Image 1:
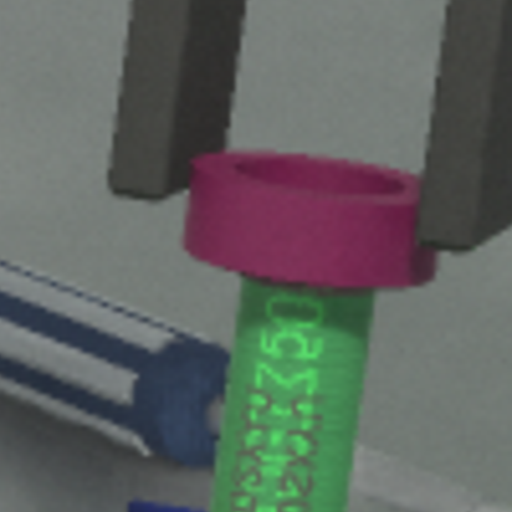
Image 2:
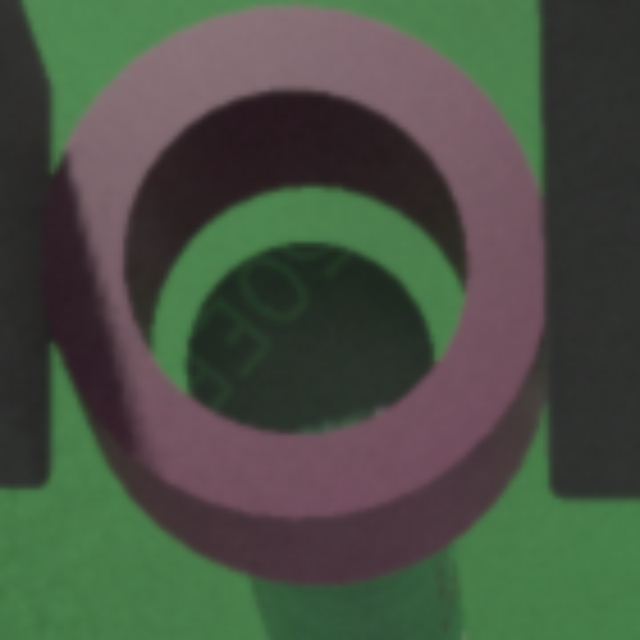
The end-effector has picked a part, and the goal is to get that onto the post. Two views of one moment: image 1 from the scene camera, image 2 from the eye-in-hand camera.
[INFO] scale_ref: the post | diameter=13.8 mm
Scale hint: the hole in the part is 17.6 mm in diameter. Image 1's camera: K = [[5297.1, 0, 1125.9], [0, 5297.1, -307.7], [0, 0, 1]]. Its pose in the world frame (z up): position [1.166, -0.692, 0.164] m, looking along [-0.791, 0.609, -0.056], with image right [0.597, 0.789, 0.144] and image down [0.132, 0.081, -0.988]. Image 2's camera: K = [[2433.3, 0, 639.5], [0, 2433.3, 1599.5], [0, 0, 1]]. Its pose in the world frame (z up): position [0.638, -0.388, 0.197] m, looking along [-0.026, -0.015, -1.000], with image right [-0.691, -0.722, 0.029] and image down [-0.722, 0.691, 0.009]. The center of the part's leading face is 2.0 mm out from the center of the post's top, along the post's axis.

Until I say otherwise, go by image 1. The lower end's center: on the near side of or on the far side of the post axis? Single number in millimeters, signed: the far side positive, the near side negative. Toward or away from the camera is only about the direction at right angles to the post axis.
0.1
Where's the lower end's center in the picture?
(308,262)
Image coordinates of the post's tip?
(309,282)
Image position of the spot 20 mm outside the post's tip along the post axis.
(336,89)
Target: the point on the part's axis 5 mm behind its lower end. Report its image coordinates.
(315,214)
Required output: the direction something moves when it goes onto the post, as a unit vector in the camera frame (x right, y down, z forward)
[-0.14, 0.99, 0.06]
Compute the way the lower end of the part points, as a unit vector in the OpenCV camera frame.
[-0.14, 0.99, 0.06]
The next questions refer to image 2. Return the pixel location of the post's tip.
(310,366)
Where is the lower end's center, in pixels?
(314,349)
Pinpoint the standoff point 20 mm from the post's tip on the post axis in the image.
(265,155)
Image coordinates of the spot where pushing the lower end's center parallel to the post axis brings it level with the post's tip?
(317,367)
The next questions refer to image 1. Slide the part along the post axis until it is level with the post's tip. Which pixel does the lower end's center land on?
(306,281)
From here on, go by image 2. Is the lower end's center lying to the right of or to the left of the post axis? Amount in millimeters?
0.4 mm right
